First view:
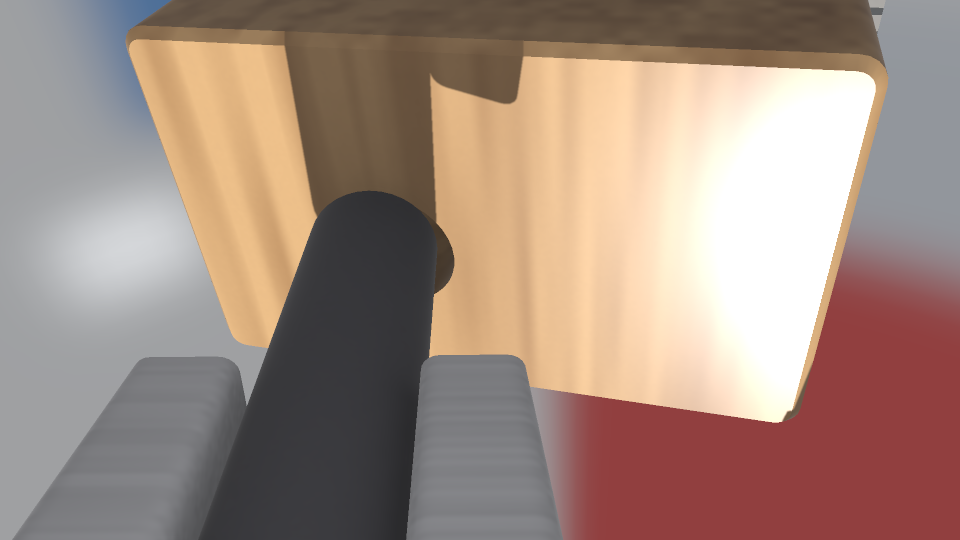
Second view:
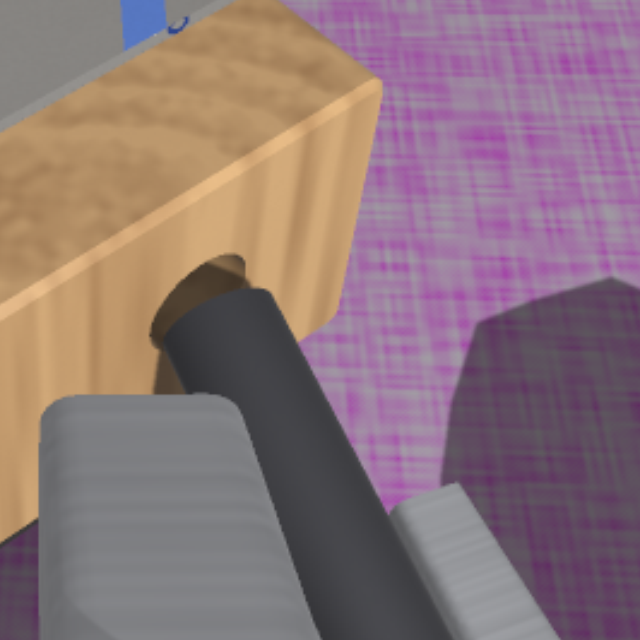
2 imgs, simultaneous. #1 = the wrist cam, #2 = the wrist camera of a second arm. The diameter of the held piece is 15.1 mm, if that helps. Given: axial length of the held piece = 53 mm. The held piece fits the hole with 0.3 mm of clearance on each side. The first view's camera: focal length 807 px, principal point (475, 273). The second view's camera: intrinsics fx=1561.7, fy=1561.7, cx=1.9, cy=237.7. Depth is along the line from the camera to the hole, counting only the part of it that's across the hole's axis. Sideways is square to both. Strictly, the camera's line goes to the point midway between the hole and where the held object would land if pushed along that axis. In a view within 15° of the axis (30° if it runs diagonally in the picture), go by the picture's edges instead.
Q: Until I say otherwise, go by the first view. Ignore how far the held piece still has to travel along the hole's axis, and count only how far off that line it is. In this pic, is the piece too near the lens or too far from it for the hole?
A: Too near
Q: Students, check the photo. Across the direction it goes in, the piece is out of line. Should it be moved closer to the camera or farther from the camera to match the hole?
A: Farther
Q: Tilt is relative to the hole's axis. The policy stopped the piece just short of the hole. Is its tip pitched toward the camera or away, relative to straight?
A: Its tip is pitched away from the camera.
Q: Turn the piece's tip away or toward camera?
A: toward
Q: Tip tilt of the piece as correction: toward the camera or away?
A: As correction, the tip should be tilted 15° toward the camera.
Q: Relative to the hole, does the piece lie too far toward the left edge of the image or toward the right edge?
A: It lies too far toward the left edge.
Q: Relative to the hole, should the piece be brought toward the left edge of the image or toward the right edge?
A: It should be brought toward the right edge.
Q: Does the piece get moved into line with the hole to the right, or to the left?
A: right
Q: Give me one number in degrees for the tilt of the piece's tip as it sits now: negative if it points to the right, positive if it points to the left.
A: +9°
